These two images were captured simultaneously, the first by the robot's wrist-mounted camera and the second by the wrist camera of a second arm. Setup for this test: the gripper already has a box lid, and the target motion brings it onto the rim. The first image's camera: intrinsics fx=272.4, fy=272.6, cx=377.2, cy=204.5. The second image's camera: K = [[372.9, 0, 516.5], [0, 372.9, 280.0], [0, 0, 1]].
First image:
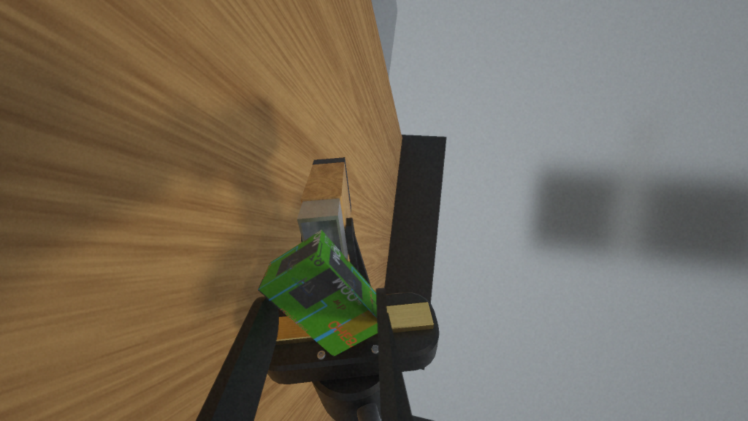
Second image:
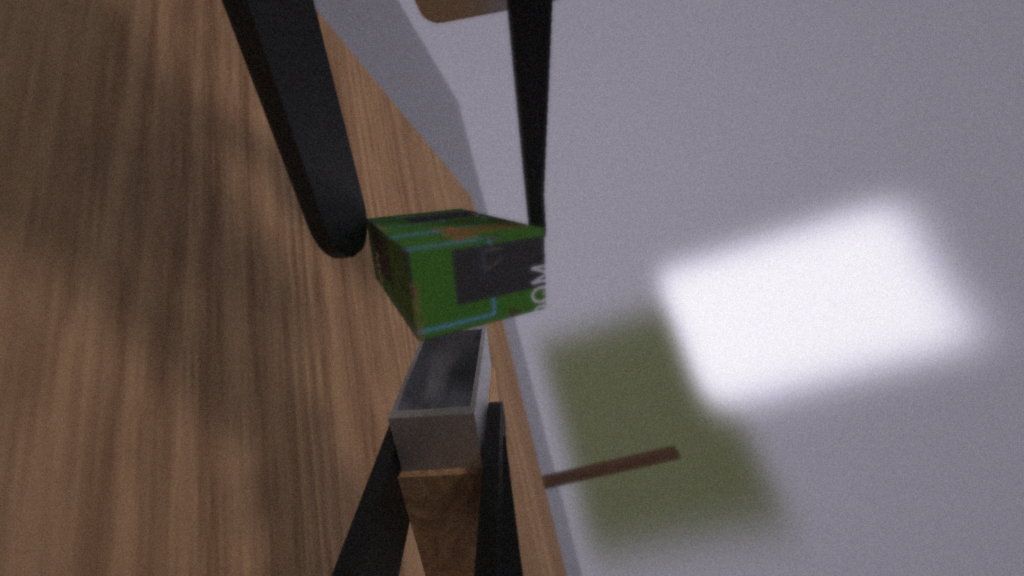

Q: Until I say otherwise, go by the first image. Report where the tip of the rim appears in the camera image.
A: (324, 248)

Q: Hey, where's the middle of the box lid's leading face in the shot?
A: (329, 281)

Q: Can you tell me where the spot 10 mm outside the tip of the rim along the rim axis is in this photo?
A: (321, 264)

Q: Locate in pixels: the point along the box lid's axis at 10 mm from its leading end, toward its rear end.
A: (327, 300)

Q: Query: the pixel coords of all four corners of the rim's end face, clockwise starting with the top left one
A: (296, 219), (338, 215), (347, 274), (311, 277)

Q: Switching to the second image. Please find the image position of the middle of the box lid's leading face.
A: (448, 291)

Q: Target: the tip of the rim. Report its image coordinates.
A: (445, 363)

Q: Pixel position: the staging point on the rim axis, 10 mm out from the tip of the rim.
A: (438, 325)

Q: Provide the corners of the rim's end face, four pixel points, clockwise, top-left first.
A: (425, 329), (486, 325), (474, 413), (387, 418)

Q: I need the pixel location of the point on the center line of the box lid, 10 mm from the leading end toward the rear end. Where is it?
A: (443, 244)

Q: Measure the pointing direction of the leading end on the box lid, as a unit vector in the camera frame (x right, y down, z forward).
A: [0.05, 0.95, 0.31]

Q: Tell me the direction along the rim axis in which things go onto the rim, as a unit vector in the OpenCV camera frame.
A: [0.07, 0.91, 0.40]

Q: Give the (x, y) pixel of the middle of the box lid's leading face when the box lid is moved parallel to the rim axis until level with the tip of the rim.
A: (460, 365)

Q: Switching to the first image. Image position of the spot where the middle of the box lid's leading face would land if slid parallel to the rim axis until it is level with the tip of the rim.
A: (332, 249)

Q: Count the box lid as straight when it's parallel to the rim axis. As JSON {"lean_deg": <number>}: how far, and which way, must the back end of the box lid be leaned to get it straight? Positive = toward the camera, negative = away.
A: {"lean_deg": -6}

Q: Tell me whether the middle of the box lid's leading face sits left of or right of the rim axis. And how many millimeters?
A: 3.6 mm right

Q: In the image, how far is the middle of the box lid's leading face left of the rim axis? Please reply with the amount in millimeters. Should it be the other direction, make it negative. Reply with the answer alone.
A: -3.6

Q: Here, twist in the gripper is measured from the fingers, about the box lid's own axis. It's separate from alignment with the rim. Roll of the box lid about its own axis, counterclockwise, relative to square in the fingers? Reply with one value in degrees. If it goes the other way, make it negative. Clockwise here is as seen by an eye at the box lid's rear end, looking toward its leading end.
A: 29

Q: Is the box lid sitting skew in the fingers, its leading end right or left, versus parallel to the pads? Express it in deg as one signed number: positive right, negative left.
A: -3

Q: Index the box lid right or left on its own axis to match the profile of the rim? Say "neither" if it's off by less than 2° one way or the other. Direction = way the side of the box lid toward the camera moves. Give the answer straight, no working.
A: Right

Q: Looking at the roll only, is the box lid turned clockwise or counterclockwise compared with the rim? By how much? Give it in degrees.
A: 29° counterclockwise

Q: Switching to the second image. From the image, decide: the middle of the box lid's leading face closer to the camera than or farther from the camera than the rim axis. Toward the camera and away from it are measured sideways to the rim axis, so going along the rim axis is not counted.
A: Closer

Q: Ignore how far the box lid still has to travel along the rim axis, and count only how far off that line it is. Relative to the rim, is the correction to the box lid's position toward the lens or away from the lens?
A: Away from the lens
